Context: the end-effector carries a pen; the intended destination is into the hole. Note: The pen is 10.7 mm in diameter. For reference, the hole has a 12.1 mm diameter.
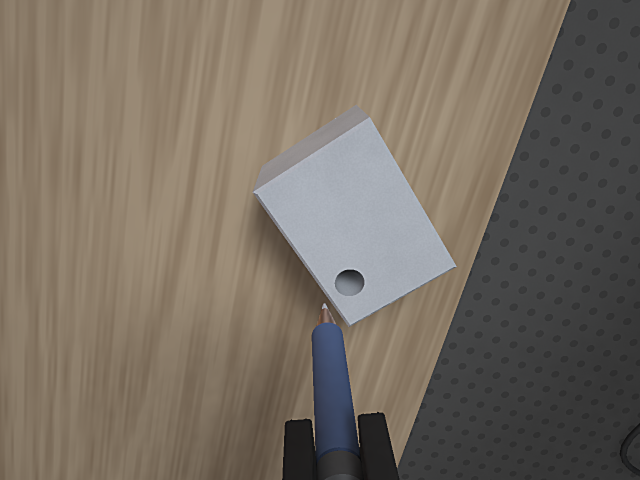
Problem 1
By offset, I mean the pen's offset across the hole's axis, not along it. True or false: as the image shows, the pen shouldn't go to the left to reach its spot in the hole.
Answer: True
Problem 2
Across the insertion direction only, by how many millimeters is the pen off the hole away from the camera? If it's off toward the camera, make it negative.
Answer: +1.9 mm
